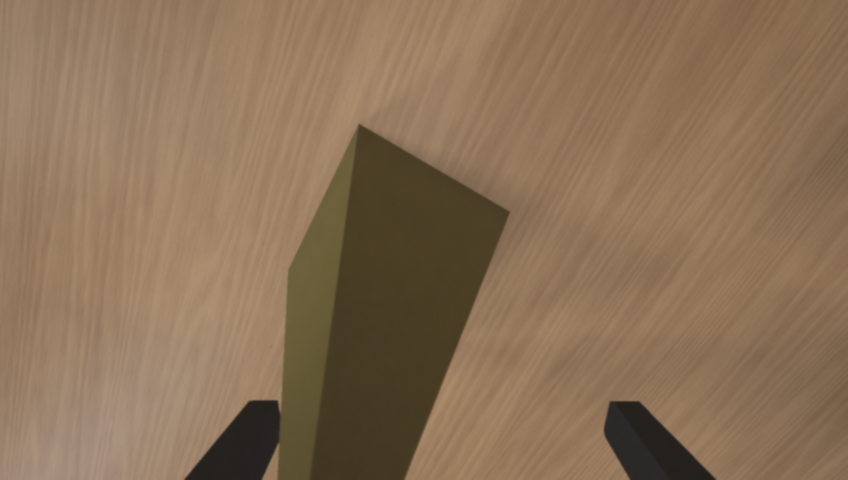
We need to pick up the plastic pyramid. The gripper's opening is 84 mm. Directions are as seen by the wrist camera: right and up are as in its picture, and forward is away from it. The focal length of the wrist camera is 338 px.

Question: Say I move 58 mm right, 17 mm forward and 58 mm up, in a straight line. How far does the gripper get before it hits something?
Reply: About 22 mm

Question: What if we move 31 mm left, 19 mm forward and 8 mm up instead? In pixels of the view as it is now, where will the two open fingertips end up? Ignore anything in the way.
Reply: [206, 358] and [475, 358]

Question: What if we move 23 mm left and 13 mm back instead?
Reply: [148, 447] and [535, 447]

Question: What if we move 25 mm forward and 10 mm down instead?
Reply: [312, 405] and [565, 406]

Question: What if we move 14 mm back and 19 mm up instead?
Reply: [252, 361] and [642, 362]

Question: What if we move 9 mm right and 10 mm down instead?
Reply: [315, 452] and [641, 452]
